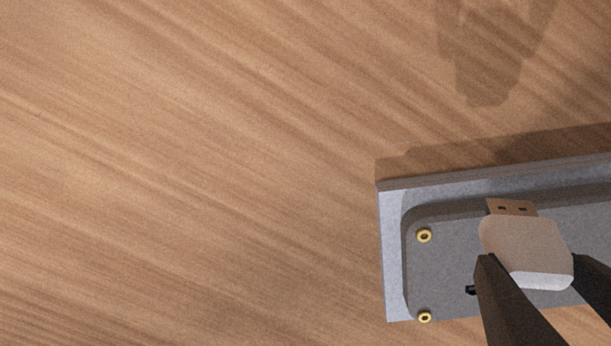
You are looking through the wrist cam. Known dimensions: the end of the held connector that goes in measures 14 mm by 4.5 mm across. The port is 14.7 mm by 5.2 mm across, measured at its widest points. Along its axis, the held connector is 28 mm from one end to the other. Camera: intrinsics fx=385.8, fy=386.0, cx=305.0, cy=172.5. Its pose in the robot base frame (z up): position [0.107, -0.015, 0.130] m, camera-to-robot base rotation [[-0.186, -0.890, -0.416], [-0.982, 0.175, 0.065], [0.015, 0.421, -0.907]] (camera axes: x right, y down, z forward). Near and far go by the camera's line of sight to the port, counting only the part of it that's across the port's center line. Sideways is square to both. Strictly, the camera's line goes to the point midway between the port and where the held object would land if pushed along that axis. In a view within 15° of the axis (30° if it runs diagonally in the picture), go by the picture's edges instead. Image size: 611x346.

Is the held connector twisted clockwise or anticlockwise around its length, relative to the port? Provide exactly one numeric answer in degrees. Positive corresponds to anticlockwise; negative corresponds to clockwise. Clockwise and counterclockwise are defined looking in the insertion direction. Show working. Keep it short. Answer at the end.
Across its tip, its midline runs from (482, 202) to (528, 205)
Matched to the port, that would run from (482, 204) to (529, 202)
So it's rolled about 8° clockwise
Answer: -8
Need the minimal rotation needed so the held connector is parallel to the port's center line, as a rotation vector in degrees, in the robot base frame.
[9, 15, 0]
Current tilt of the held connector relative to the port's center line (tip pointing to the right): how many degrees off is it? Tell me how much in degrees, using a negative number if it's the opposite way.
+15
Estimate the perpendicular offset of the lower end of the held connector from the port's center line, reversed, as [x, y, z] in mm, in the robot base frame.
[-39.4, 3.7, 0.0]
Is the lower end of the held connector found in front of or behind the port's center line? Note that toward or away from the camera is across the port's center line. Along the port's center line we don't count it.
in front
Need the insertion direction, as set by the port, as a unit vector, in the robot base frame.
[0.00, 0.00, -1.00]
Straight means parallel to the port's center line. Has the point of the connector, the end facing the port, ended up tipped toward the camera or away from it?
Toward the camera
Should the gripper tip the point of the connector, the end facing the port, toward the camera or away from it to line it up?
Away from it
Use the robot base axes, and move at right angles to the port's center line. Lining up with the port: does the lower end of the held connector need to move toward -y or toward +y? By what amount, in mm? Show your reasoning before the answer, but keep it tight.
Move to the right ≈ -22.4 mm, along [0.49, -0.87, 0.00]
Move away from the viewer ≈ 32.6 mm, along [-0.87, -0.49, 0.00]
y: -22.4 × -0.87 + 32.6 × -0.49 = 3.5 mm
Answer: 3.5 mm +y
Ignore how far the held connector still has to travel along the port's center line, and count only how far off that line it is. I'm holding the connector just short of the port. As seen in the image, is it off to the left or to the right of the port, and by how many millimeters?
To the right, 22.4 mm
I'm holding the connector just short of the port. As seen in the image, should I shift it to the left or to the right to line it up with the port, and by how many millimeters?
To the left, 22.4 mm
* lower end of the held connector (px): (505, 203)
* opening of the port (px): (484, 288)
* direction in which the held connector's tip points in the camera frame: [0.09, -0.65, 0.75]
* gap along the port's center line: 5.5 mm
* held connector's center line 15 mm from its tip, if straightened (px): (531, 230)
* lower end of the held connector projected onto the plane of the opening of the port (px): (497, 195)
